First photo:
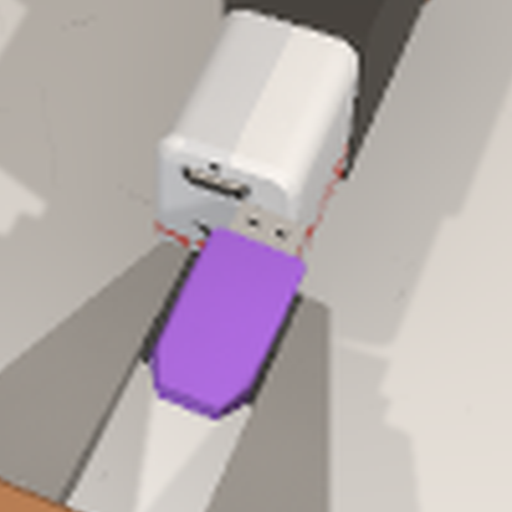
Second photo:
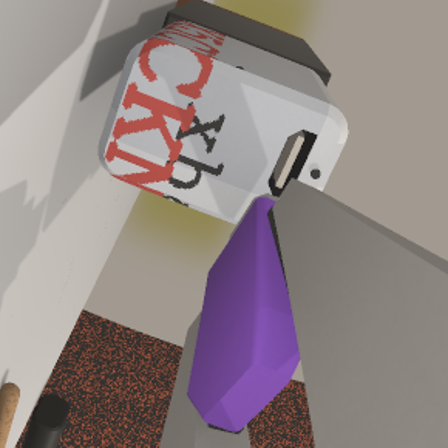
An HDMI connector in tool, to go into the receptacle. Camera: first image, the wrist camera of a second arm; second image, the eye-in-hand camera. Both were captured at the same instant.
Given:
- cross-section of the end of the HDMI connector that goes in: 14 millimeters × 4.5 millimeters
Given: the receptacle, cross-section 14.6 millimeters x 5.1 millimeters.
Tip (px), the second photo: (251, 221)
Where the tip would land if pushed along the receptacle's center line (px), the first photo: (276, 211)
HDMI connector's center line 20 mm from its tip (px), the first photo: (237, 296)
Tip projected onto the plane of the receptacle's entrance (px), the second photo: (251, 217)
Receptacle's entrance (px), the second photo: (290, 164)
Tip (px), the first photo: (273, 218)
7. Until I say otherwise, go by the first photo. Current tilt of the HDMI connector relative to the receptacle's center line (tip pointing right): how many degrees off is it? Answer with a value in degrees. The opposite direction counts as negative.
0
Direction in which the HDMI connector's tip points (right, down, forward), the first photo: [0.35, -0.78, 0.51]
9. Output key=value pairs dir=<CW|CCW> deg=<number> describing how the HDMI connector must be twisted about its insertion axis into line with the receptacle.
dir=CCW deg=7
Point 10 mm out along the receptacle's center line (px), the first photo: (196, 221)
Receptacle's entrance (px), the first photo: (214, 184)
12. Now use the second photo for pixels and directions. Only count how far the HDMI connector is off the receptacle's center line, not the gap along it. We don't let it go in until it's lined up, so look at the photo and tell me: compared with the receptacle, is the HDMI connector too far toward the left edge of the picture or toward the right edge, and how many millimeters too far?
Toward the left edge, 8.2 mm
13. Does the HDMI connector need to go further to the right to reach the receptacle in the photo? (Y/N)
Y
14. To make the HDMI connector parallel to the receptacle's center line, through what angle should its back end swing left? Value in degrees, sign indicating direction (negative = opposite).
0
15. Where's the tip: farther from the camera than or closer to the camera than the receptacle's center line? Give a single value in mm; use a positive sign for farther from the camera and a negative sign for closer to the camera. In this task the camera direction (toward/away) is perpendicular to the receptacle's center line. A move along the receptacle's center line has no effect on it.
10.7
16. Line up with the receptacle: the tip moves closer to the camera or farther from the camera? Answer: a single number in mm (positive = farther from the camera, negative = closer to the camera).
-10.7
